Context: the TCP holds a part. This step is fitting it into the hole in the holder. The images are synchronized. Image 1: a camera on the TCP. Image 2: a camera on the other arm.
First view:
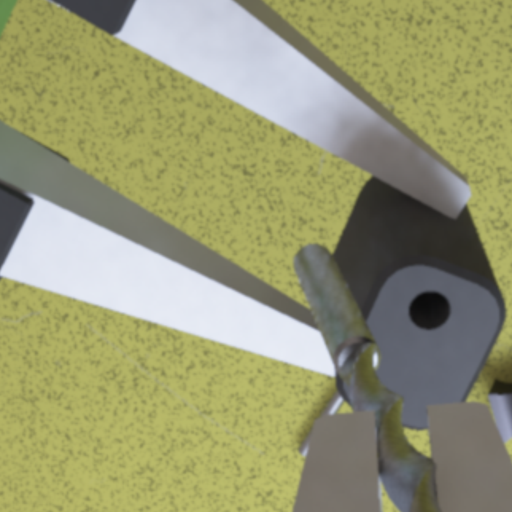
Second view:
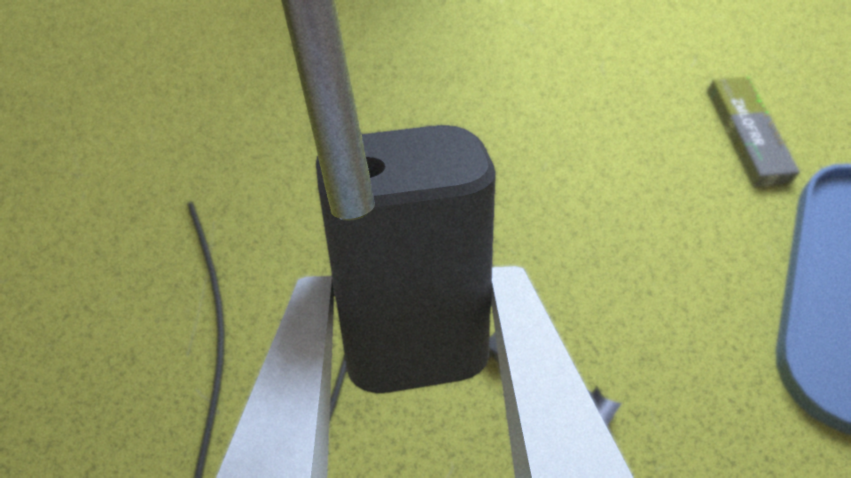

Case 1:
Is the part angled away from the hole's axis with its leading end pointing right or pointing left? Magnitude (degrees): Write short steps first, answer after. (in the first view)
Leading end at (312, 261)
50 mm back along its center line: (400, 453)
If it were straight, that would be at (320, 471)
The difference has a component of 81.5 px right
At about 11.3 px/mm, that's 81.5 / 11.3 = 7.2 mm
Its tail end leans asin(7.2 / 50) = 8° that way, so its leading end points left
=> left, 8°

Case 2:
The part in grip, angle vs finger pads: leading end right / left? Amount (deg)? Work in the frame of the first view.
left, 10°

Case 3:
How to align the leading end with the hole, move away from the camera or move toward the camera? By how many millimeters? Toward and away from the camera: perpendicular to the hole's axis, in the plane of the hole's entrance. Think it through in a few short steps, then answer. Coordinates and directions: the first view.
The first view: leading end at (312, 261), hole at (429, 310)
The second view: leading end at (353, 211), hole at (365, 167)
Let g be the gap along the axis, d the offset away from the first view's camera, and s the offset to the right in the first view
s ≈ -14.0 mm
In the first view it looks -9.5 mm out along the axis: 0.42 g + 0.9 d + 0.09 s = -9.5
In the second view it looks -4.8 mm out along the axis: 0.85 g + 0.29 d + 0.44 s = -4.8
Solving: g = 5.6 mm, d = -11.8 mm
=> away, 11.8 mm

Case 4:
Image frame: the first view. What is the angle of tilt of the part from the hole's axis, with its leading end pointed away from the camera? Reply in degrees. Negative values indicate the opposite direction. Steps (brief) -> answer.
If it were straight, the part would be seen about 22° from end-on
It's seen about 22° from end-on
Its tail end leans 22 - 22 = 0°
=> 0
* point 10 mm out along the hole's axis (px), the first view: (437, 342)
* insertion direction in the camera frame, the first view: [-0.09, -0.43, 0.90]
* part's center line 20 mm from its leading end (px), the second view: (316, 36)
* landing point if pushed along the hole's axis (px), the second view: (358, 249)
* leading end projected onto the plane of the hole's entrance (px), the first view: (312, 245)

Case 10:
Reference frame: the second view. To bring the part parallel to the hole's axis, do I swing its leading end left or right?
left

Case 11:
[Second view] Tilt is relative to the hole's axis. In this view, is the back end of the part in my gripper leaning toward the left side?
Yes

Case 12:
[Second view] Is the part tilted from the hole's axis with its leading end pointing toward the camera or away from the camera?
toward

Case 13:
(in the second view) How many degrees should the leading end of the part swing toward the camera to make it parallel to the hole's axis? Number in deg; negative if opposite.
-7
